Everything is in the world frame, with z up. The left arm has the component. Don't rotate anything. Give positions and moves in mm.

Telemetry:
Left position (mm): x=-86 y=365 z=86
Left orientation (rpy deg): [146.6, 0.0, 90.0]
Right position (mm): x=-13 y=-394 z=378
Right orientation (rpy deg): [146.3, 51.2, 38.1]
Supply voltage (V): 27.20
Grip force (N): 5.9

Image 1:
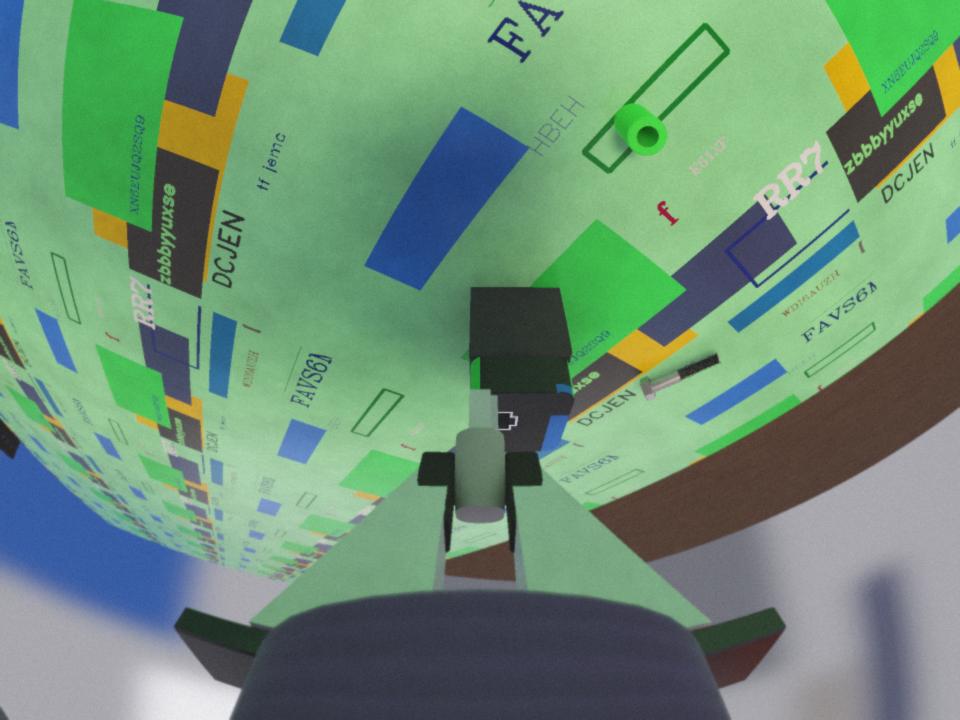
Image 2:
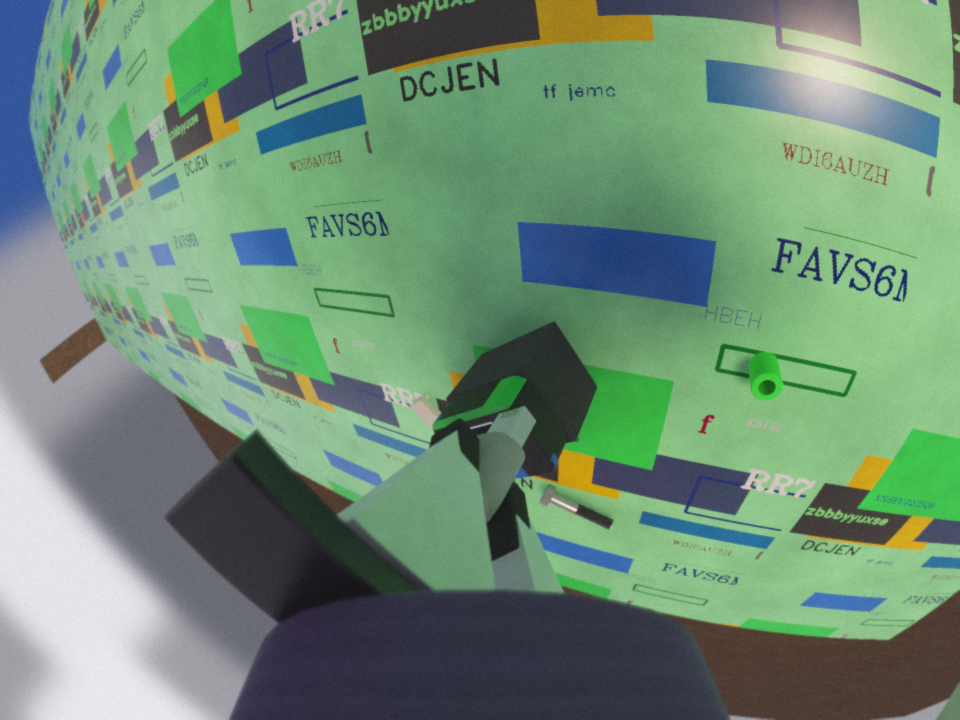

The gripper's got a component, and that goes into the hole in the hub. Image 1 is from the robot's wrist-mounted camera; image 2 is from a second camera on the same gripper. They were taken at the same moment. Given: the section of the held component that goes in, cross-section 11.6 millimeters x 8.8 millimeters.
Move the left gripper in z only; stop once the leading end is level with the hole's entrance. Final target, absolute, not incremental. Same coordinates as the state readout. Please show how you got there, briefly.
Now at x=-86 y=365 z=86
Move by x=0 y=0 z=-7
x: -86 + 0 = -86
y: 365 + 0 = 365
z: 86 - 7 = 79
Answer: x=-86 y=365 z=79
